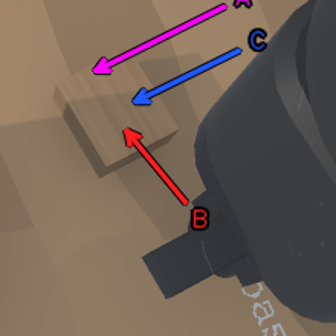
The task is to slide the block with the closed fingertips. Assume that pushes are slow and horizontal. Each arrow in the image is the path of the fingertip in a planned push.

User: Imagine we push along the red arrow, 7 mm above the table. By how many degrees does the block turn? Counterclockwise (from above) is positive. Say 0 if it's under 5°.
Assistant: 0
